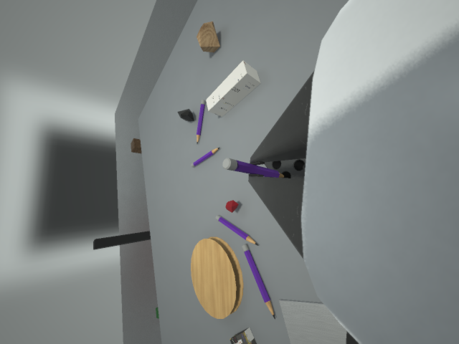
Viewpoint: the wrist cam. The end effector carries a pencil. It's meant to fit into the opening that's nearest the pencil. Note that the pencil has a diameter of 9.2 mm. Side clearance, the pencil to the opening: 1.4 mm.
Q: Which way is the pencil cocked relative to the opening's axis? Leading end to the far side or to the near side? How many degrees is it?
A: 0°
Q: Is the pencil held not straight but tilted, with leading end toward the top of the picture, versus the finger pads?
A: No
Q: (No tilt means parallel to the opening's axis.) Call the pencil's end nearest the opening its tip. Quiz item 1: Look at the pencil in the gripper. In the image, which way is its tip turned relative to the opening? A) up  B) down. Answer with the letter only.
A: B
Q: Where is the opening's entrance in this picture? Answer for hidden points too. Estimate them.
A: (285, 176)
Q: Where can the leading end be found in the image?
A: (285, 176)
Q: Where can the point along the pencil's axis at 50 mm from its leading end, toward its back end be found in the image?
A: (259, 171)
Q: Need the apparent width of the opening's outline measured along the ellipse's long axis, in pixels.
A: 10 px
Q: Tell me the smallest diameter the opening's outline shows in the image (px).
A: 10 px
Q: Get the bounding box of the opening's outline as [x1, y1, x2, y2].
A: [280, 171, 290, 181]
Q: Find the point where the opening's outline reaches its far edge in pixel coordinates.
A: (281, 176)
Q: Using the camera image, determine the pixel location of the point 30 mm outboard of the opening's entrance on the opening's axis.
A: (271, 175)
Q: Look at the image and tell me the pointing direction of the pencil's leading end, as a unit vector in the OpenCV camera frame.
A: [0.71, 0.13, 0.69]
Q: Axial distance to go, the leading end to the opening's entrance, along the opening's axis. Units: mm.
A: 1.0 mm
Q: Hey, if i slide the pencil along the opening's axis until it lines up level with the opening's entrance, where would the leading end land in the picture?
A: (285, 176)
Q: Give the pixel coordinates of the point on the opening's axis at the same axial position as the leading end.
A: (285, 176)
